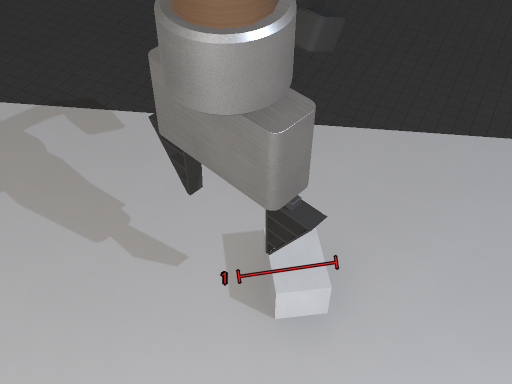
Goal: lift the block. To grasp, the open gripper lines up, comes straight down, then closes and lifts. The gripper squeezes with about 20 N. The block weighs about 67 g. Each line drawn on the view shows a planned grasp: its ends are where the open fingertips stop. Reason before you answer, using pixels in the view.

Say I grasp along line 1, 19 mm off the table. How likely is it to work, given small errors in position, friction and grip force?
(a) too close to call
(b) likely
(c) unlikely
Open fingertips: [238, 276] and [336, 262]
Way in: clear.
The fingers overlap it by 13 mm from their tips.
Width at the pads: 39 mm
Once gripped, the pads press on it head-on.
Weight: about 67 g
Center of mass: [295, 269], 1 mm horizontally from the middle of where it's gripped
The pads can hold that.
Answer: b
